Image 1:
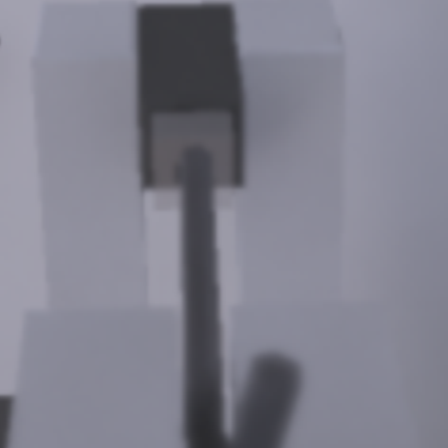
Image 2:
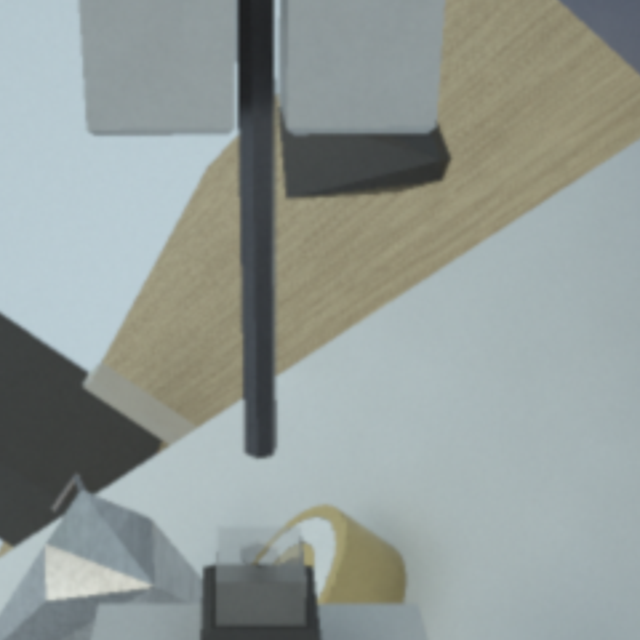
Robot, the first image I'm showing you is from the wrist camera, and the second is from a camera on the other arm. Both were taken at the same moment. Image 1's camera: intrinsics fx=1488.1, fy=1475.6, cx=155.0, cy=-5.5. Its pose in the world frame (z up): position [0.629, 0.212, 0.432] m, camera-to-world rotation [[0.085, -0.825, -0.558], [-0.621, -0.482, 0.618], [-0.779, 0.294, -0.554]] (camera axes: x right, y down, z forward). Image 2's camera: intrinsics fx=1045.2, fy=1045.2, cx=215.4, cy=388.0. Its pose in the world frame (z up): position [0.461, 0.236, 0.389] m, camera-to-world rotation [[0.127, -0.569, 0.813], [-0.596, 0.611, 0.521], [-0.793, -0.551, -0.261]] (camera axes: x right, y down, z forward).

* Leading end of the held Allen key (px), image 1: (196, 157)
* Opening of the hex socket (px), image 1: (193, 173)
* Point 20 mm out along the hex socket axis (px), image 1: (200, 298)
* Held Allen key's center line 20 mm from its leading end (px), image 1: (200, 284)
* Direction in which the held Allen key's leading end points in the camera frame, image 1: [0.01, -0.43, 0.90]
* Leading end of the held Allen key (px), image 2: (260, 452)
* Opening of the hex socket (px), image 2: (260, 553)
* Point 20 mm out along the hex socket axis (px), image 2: (261, 359)
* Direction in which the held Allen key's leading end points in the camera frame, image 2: [0.03, 0.90, 0.44]
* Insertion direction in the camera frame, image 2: [0.01, 0.89, 0.46]
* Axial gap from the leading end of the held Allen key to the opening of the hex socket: 7.0 mm
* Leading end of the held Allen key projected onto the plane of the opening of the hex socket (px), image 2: (260, 513)
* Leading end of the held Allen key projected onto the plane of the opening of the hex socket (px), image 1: (193, 118)

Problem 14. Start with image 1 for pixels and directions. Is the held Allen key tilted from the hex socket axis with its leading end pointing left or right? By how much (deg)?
1° right

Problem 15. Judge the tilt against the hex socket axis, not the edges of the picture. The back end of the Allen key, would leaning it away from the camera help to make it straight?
Yes

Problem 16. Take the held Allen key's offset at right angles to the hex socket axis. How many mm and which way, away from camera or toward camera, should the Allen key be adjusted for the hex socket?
6.5 mm away from the camera.

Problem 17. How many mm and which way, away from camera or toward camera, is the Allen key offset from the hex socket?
6.5 mm toward the camera.

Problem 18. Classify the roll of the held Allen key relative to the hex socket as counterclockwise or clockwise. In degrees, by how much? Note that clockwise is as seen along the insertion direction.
Hard to tell from this view: somewhere between 37° clockwise and 8° clockwise. I'd look again from closer, or from another side.

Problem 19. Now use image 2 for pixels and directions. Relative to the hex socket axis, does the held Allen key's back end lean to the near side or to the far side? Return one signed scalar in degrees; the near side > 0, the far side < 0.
-1
